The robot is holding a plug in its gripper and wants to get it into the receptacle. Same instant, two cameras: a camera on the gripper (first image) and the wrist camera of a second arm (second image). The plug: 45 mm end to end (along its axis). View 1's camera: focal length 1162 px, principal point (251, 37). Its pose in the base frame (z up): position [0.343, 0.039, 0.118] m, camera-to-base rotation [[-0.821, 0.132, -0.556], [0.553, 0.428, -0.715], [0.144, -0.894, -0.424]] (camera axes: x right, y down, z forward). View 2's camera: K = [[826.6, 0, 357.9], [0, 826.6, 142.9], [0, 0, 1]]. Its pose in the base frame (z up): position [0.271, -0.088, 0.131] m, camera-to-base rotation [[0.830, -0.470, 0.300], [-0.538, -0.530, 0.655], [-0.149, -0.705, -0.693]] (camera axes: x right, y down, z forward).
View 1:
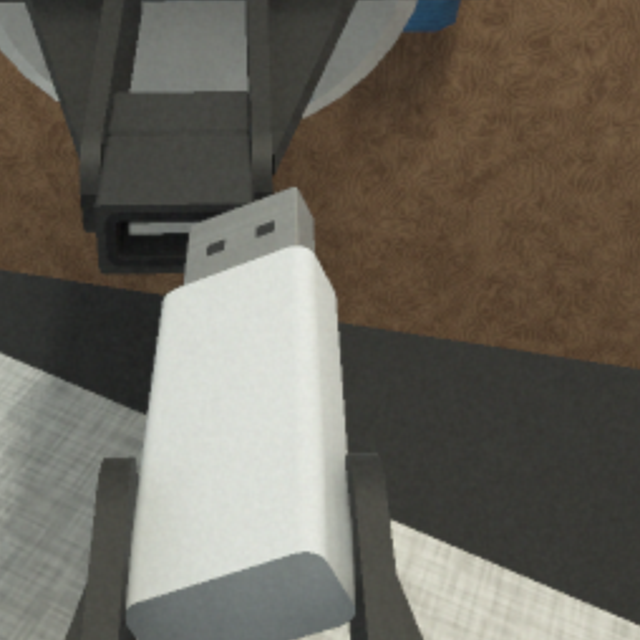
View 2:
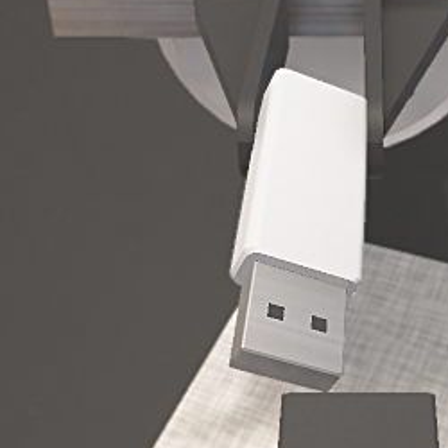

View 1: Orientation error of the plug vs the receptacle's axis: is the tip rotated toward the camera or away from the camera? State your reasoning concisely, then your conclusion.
If it were straight, the plug would be seen about 37° from end-on
It's seen about 35° from end-on
Its tail end leans 37 - 35 = 2° toward the camera, so its tip points away from the camera
=> Away
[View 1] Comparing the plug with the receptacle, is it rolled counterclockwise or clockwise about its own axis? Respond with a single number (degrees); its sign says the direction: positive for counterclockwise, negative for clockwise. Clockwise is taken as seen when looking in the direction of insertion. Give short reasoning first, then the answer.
Across its tip, its midline runs from (198, 242) to (305, 201)
Matched to the receptacle, that would run from (192, 221) to (310, 222)
So it's rolled about 25° counterclockwise
=> 25
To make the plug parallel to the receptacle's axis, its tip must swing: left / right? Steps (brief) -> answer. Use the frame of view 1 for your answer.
Tip at (251, 222)
30 mm back along its center line: (244, 442)
If it were straight, that would be at (258, 454)
The difference has a component of 14.2 px left
At about 12.66 px/mm, that's 14.2 / 12.66 = 1.1 mm
Its tail end leans asin(1.1 / 30) = 2° that way, so its tip points right
=> Left
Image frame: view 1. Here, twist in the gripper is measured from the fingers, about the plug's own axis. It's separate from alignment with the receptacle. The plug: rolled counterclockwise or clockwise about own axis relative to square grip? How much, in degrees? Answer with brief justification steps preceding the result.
Across its tip, its midline runs from (198, 242) to (305, 201)
Square in the fingers, that would run from (192, 221) to (310, 222)
So it's rolled about 25° counterclockwise
=> Counterclockwise, 25 degrees
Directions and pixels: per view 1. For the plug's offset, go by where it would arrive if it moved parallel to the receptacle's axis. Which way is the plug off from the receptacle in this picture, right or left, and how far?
Right, 7.9 mm
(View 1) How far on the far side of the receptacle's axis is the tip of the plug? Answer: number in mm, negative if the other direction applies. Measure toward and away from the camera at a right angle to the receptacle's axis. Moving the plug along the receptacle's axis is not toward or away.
-4.5
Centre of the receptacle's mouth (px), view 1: (175, 239)
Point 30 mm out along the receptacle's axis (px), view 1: (160, 466)
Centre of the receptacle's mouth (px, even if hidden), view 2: (358, 415)
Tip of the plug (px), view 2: (285, 372)
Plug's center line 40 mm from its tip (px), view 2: (312, 124)
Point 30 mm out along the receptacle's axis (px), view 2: (358, 217)
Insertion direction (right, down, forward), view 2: [0.00, 0.67, -0.75]
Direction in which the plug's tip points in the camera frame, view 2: [-0.04, 0.70, -0.72]
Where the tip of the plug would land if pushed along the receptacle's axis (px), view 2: (283, 394)
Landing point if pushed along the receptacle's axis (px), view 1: (250, 206)
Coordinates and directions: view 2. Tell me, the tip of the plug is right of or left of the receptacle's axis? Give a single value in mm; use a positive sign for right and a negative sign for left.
-8.2
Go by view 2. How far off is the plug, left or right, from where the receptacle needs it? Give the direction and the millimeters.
8.2 mm left
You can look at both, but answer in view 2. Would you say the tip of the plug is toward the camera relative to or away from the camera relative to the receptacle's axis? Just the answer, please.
Toward
